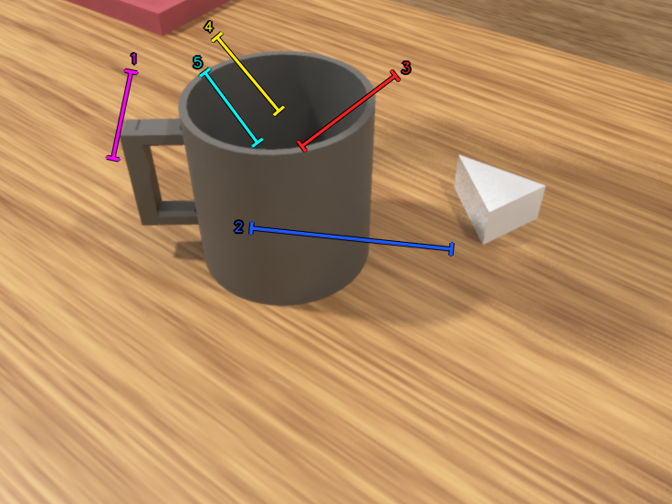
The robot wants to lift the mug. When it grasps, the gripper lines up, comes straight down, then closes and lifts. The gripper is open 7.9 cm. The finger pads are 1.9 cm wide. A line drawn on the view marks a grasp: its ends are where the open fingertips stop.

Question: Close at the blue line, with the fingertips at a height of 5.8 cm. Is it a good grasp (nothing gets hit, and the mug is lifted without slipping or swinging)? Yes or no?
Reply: No
